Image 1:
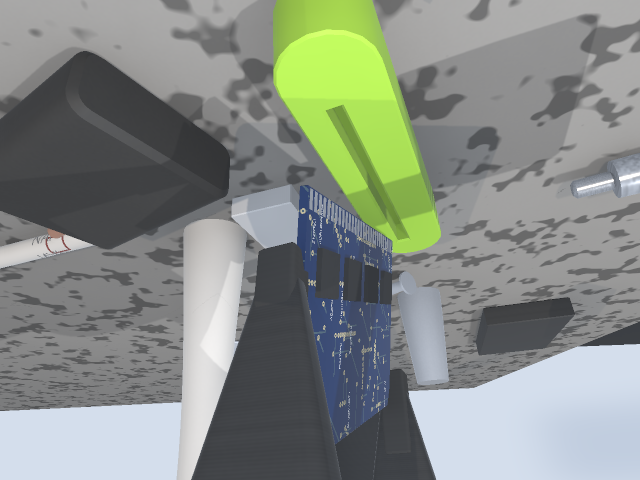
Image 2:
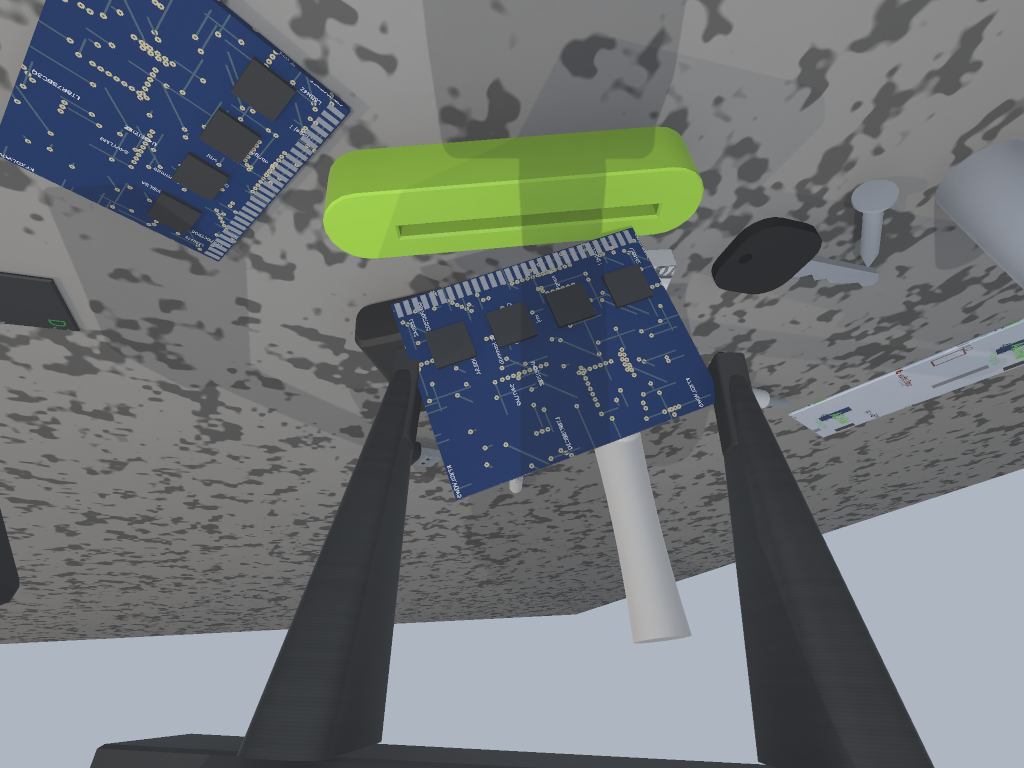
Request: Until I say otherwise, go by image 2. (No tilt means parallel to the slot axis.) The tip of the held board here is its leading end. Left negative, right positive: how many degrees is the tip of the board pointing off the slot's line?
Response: -13.1°
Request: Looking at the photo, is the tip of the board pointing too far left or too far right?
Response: It's pointing too far left.
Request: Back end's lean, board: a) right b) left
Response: a
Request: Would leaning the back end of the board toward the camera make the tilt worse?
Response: No
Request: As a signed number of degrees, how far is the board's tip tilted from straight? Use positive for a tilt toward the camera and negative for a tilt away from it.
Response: +14.1°
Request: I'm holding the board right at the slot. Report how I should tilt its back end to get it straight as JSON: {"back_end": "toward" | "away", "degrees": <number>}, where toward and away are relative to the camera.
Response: {"back_end": "toward", "degrees": 14.1}
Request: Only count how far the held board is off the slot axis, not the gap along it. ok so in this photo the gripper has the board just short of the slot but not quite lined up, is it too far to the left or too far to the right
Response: too far to the left
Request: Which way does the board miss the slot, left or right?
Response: left
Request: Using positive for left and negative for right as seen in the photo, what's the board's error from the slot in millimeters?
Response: +5.1 mm
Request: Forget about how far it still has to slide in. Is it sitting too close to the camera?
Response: No
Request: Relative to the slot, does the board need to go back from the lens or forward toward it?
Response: Forward toward the lens, 3.6 mm.
